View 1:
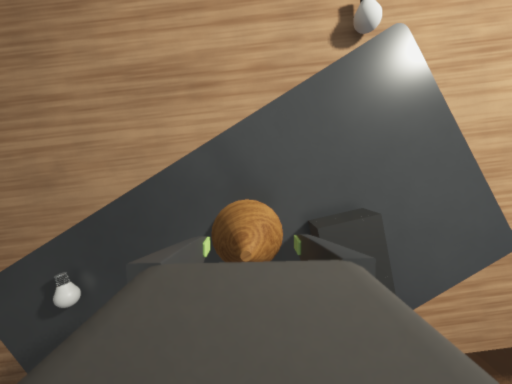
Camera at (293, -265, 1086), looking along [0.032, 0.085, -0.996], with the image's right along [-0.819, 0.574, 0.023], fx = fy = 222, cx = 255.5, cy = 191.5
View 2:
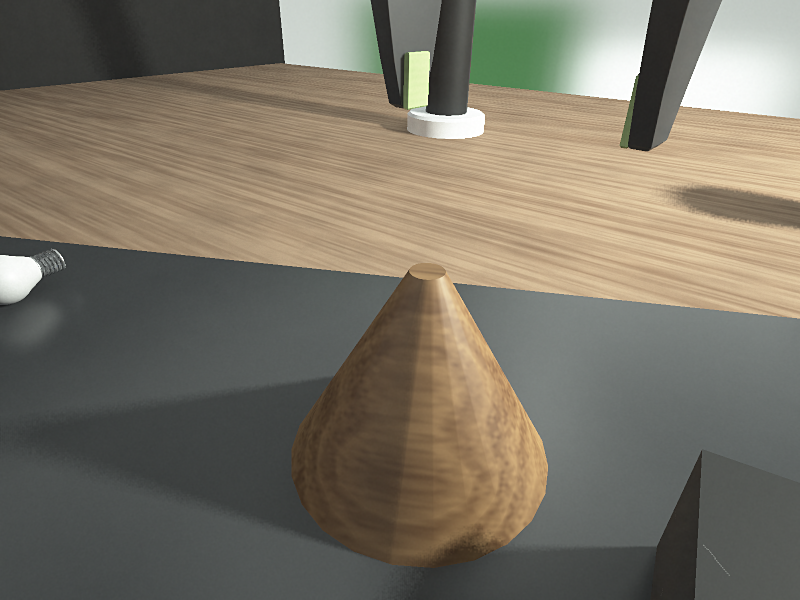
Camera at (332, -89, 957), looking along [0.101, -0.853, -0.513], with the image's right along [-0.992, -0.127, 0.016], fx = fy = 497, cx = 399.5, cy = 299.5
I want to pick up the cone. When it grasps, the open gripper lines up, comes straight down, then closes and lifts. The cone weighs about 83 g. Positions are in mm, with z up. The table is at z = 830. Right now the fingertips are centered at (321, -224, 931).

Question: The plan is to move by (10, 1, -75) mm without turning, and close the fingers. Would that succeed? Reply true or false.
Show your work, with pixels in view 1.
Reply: Open fingertips: (216, 226) and (273, 225)
Their height above the table: 26 mm
Way in: clear.
The fingers overlap it by 25 mm from their tips.
They meet a corner or a slope.
That's too steep for friction to hold.
Answer: false

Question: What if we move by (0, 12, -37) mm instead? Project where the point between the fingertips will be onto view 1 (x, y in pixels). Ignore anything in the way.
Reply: (259, 240)

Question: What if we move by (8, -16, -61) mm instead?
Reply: (235, 214)

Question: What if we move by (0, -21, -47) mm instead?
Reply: (238, 208)

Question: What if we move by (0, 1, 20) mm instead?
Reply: (253, 254)
